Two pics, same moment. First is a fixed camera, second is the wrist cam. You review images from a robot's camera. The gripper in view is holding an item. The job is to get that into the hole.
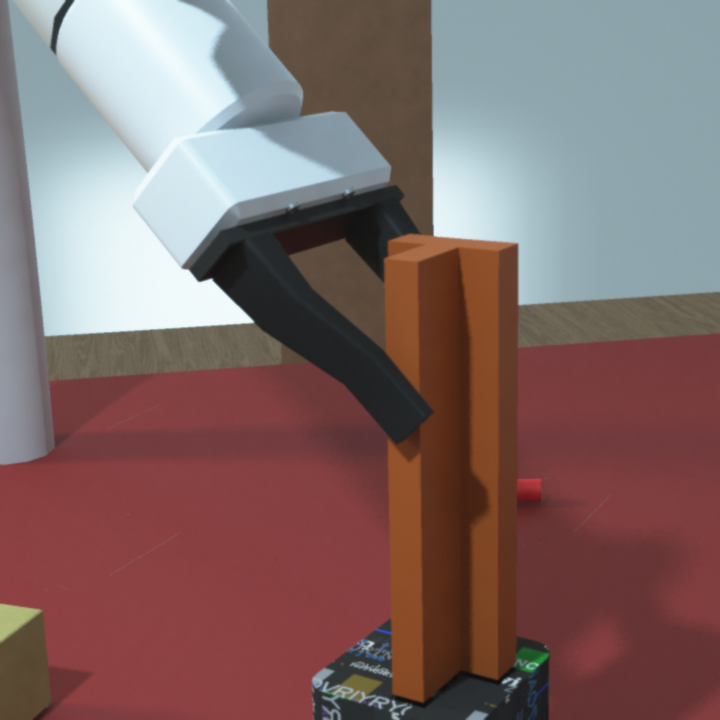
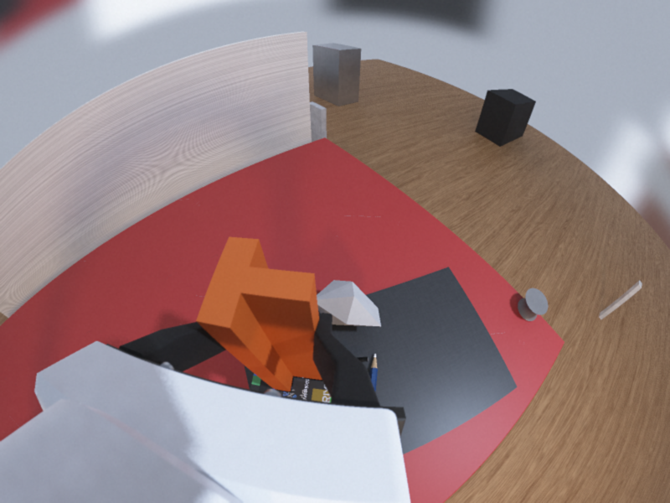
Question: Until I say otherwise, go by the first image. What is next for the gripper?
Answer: It's lined up and straight, so guide it straight in.
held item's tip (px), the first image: x=437, y=673
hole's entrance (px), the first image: x=437, y=676
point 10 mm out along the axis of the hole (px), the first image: x=437, y=650
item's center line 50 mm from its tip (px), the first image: x=436, y=540
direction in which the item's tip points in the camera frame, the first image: [0.03, 0.96, 0.26]
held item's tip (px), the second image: x=300, y=370
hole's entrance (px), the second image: x=300, y=370
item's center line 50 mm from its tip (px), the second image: x=293, y=355
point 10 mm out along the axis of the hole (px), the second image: x=299, y=368
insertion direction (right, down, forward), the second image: [-0.01, 0.60, 0.80]
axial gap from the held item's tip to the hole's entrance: 1.4 mm
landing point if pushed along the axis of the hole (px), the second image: x=300, y=370
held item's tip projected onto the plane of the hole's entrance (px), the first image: x=437, y=676
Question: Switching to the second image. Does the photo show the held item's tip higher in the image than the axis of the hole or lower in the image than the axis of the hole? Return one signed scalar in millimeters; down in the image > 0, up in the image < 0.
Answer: 0.0
